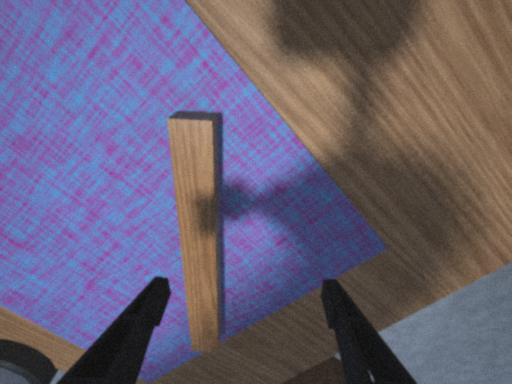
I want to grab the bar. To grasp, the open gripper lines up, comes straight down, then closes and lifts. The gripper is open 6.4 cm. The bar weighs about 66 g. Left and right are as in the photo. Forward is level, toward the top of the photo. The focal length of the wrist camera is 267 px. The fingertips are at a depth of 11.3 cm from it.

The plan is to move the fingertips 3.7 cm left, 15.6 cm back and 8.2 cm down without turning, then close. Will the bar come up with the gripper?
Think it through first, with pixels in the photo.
Open fingertips: (180, 334) and (246, 335)
Their height above the table: 0.7 cm
Way in: clear.
The fingers overlap it by 1.4 cm from their tips.
Width at the pads: 2.4 cm
Once gripped, the pads press on it head-on.
Weight: about 66 g
Center of mass: (202, 255), 10.4 cm horizontally from the middle of where it's gripped
The pads can hold that.
Answer: Yes.

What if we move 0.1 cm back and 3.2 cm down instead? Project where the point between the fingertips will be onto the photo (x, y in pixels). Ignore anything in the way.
(248, 240)

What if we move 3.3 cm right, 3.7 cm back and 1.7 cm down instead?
(309, 310)

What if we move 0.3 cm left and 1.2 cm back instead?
(240, 305)

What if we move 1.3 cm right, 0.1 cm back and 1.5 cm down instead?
(274, 263)

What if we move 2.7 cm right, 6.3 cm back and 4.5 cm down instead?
(290, 300)

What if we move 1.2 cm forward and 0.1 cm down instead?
(245, 264)

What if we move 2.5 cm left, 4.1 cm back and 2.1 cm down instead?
(203, 308)

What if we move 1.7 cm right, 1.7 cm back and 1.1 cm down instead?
(282, 293)
